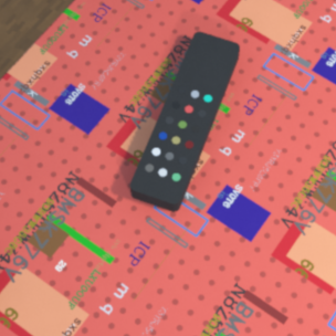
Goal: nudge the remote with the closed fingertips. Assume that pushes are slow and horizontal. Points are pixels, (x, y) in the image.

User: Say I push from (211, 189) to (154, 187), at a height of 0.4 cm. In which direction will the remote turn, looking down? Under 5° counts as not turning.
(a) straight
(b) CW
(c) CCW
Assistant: b
